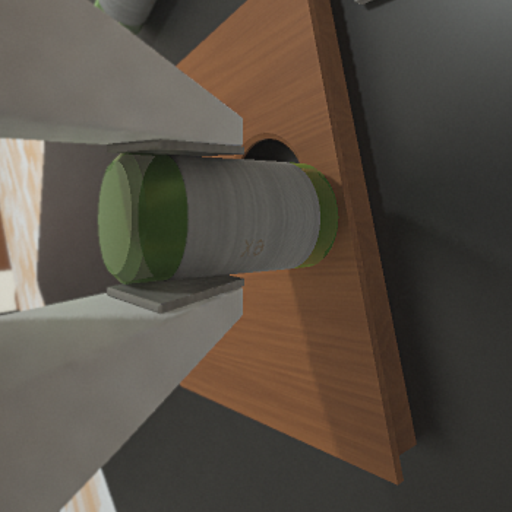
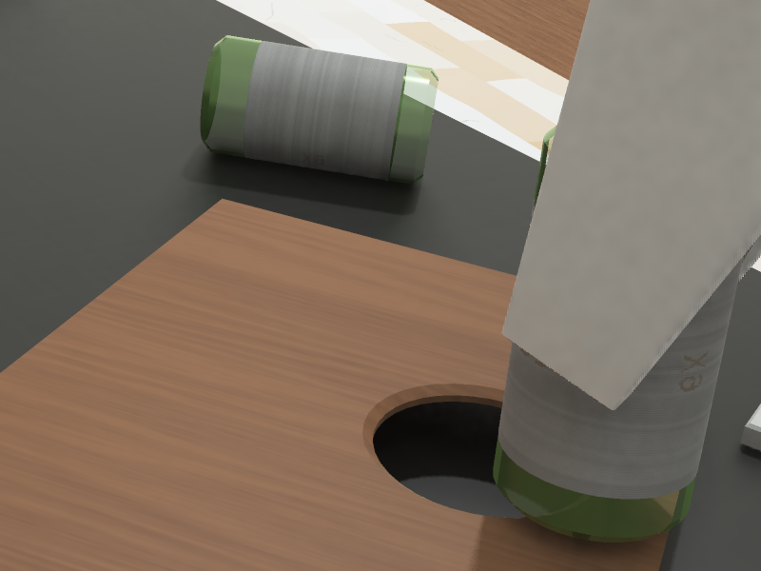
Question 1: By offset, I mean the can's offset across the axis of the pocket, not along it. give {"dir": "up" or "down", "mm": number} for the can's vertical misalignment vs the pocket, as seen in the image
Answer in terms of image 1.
{"dir": "down", "mm": 7.3}

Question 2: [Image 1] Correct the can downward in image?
No

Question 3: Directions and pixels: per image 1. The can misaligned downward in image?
Yes

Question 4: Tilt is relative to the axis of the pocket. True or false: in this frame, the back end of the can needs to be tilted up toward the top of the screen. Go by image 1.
False

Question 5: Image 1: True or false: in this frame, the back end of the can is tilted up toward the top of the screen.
True

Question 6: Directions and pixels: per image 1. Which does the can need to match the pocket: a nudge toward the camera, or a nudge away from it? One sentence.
It needs a nudge away from the camera.

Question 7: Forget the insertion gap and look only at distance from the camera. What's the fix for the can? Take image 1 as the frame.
Move it away from the camera.

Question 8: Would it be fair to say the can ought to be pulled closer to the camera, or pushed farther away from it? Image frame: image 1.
pushed

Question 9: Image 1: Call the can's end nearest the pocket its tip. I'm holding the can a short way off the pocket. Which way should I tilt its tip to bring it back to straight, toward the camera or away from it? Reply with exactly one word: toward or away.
away

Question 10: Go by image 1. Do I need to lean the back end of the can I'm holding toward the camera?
Yes.
